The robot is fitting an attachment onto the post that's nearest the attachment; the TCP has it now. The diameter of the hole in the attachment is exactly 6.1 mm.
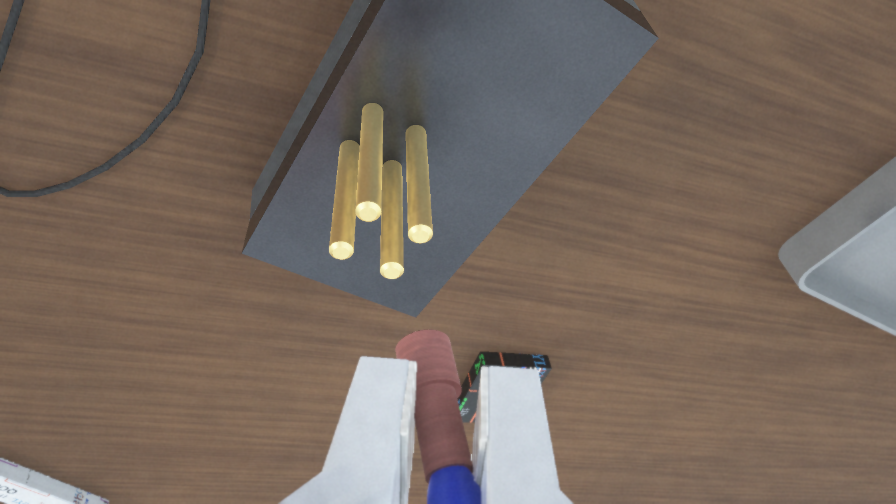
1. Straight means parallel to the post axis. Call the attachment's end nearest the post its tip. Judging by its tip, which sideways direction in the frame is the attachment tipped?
Left
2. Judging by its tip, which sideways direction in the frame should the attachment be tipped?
Right
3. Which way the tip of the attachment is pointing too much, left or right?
It points too much to the left.
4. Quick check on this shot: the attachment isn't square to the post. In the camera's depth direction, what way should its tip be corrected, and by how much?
Away from the camera, 5.3°
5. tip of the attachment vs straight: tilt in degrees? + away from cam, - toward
-5.3°
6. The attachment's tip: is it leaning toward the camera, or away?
toward
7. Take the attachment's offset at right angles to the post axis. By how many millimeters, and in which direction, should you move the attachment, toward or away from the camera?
3.0 mm toward the camera
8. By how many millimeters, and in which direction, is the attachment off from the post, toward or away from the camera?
3.0 mm away from the camera
